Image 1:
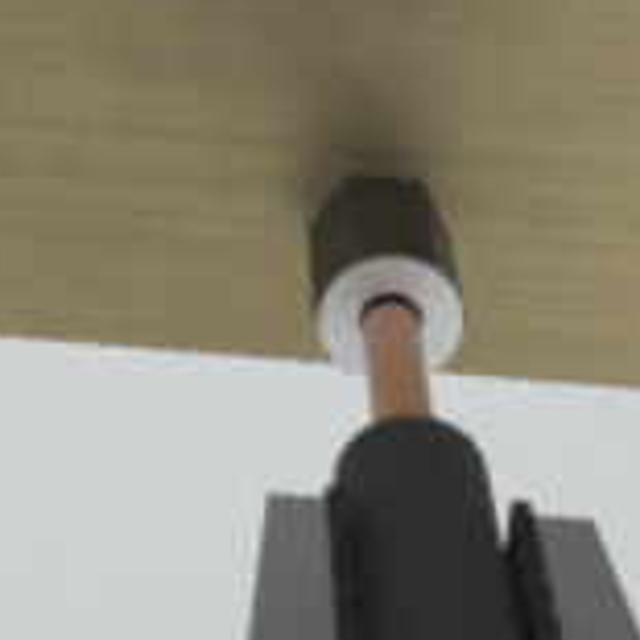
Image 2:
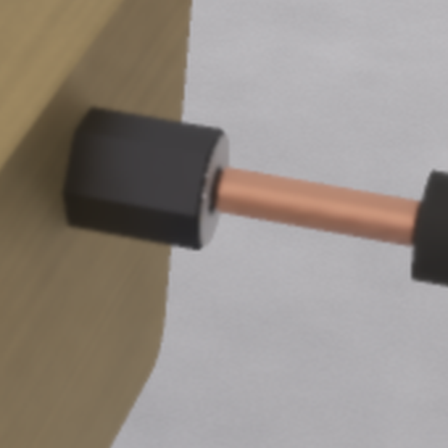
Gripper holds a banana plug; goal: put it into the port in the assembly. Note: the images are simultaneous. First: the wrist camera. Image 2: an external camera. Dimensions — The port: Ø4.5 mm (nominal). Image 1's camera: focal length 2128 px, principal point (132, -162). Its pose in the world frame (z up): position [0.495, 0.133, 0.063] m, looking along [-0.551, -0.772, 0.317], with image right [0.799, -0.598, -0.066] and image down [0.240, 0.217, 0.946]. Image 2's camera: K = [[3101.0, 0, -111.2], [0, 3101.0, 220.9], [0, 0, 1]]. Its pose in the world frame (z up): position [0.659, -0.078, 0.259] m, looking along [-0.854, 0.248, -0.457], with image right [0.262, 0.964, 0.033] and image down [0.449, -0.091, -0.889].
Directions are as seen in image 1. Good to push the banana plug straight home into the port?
Yes. It's lined up and straight, so push it straight in.
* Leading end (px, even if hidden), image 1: (390, 324)
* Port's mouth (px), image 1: (390, 320)
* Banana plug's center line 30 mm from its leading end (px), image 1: (427, 610)
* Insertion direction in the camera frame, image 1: [0.04, -0.31, 0.95]
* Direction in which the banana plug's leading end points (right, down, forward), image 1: [0.05, -0.31, 0.95]
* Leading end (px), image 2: (216, 188)
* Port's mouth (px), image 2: (214, 190)
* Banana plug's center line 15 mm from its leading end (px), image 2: (388, 218)
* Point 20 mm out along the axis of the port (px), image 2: (444, 231)
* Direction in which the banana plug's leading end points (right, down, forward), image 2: [-0.95, -0.18, 0.27]
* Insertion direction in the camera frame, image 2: [-0.94, -0.18, 0.28]
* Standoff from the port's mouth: 0.2 mm
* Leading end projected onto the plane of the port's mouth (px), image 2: (214, 188)
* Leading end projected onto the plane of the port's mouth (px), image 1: (390, 323)
